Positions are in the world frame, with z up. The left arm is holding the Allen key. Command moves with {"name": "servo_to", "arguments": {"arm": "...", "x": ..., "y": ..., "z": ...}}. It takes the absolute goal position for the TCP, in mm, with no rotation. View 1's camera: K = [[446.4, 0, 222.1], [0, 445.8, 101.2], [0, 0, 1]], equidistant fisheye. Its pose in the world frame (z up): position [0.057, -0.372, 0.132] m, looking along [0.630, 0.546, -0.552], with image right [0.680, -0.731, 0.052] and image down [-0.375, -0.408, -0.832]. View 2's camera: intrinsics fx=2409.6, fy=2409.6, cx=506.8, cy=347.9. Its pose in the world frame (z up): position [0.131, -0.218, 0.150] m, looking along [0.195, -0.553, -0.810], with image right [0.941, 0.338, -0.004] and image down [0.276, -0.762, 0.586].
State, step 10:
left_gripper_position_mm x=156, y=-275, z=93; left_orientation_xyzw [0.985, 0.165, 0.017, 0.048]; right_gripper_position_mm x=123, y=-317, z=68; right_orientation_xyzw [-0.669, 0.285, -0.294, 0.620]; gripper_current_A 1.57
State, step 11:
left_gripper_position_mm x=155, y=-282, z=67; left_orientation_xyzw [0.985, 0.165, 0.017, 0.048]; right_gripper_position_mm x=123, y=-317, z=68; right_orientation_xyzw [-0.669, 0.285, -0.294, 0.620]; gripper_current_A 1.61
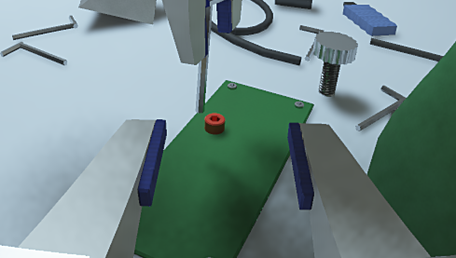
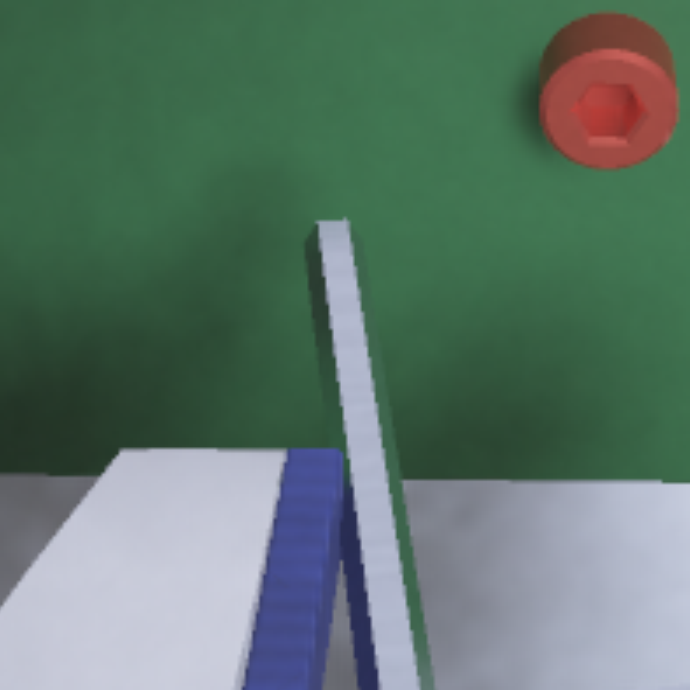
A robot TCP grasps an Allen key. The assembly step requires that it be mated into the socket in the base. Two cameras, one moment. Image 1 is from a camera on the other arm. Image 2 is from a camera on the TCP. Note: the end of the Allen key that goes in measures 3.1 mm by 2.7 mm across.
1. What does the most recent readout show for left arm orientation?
[0.985, 0.165, 0.017, 0.048]
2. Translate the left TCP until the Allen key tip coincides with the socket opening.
{"name": "servo_to", "arguments": {"arm": "left", "x": 169, "y": -277, "z": 55}}
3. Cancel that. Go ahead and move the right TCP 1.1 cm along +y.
{"name": "servo_to", "arguments": {"arm": "right", "x": 123, "y": -306, "z": 68}}
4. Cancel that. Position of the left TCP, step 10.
x=156, y=-275, z=93
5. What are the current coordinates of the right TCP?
x=123, y=-317, z=68
